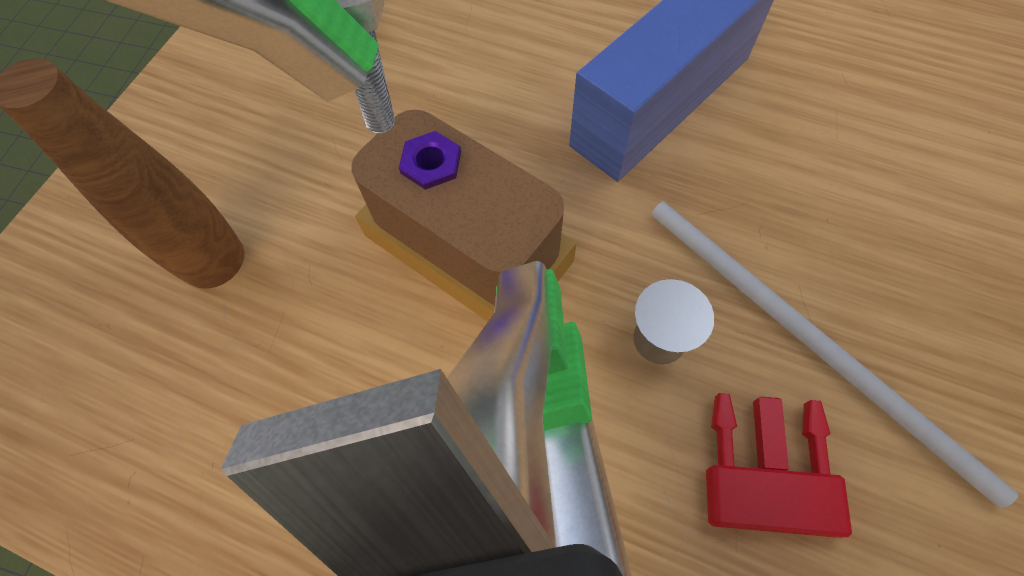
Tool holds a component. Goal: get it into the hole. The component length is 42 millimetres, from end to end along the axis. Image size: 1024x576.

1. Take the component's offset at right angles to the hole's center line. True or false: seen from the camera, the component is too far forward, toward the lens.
True
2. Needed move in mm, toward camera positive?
-3.6 mm
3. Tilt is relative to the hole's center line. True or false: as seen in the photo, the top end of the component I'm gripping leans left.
False
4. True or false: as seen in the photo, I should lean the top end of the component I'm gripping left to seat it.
True
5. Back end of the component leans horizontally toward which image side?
Right
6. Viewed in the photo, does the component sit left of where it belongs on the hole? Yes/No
Yes
